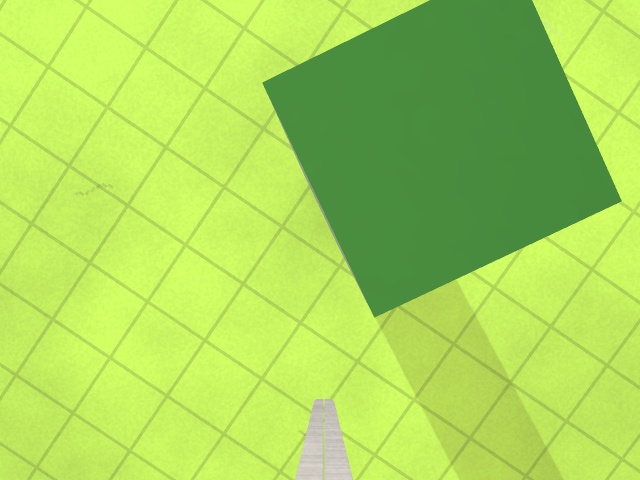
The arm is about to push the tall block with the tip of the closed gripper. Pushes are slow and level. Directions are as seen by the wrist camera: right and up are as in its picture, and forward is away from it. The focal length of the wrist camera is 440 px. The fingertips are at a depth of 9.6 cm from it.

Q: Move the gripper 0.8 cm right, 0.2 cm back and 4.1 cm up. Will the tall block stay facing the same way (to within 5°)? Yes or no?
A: No

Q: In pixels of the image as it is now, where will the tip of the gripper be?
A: [360, 222]

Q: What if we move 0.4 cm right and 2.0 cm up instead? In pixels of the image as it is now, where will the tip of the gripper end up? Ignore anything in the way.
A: [340, 316]
